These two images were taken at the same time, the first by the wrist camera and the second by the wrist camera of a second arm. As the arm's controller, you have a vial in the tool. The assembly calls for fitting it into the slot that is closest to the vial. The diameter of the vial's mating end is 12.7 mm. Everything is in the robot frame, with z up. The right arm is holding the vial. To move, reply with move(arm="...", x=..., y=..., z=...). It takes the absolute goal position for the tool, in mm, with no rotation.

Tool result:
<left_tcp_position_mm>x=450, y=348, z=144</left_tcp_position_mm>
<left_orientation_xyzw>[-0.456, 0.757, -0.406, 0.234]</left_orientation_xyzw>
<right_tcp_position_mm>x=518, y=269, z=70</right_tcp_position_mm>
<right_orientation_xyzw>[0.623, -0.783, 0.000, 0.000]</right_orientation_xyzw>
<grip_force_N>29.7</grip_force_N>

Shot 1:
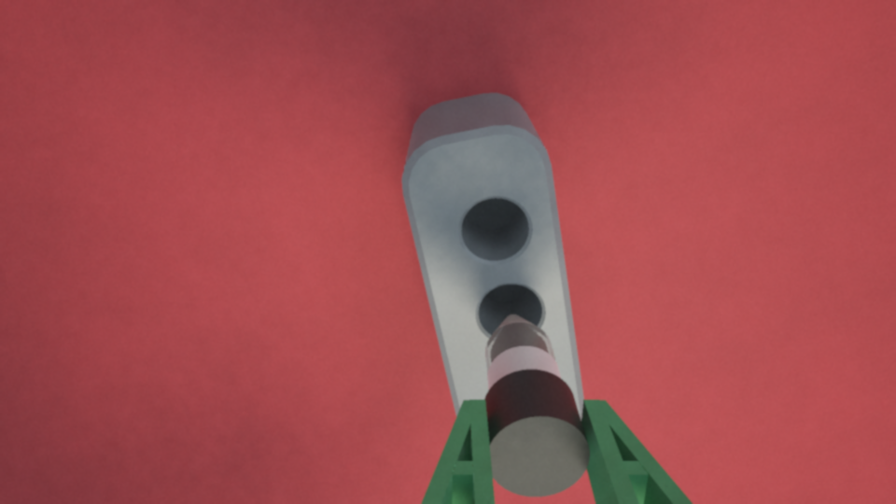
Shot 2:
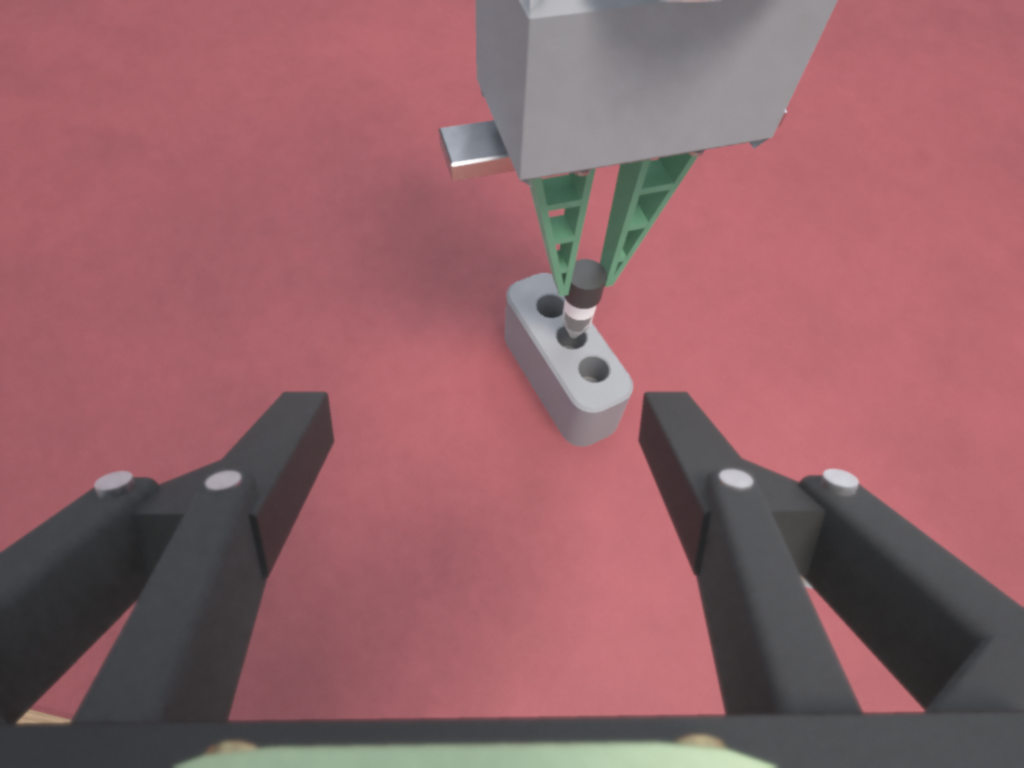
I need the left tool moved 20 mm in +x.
move(arm="left", x=470, y=348, z=144)
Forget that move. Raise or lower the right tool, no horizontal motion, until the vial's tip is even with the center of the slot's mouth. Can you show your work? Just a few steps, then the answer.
Now at x=518, y=269, z=70
Move by x=0, y=0, z=-1
x: 518 + 0 = 518
y: 269 + 0 = 269
z: 70 - 1 = 69
=> move(arm="right", x=518, y=269, z=69)
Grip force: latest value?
29.7 N
